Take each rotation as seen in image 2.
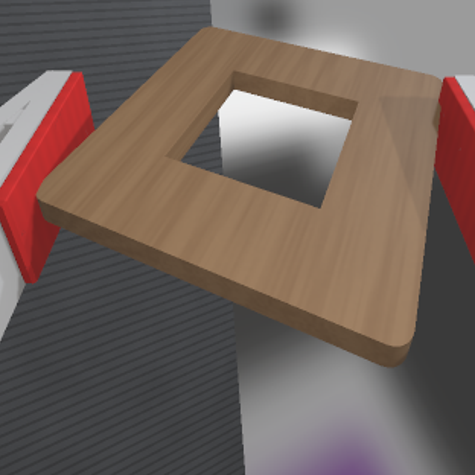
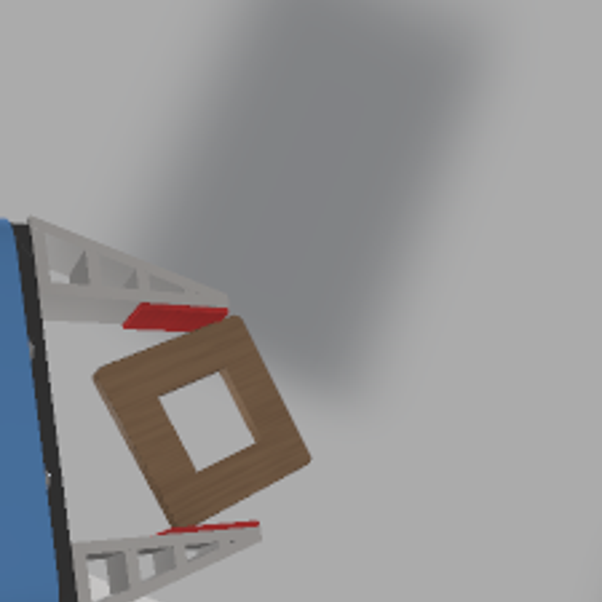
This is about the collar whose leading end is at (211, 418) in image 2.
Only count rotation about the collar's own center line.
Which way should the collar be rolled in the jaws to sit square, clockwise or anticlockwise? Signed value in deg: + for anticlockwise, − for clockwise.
-22
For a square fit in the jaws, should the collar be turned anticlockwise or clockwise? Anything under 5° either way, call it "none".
clockwise
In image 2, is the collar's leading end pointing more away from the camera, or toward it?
toward
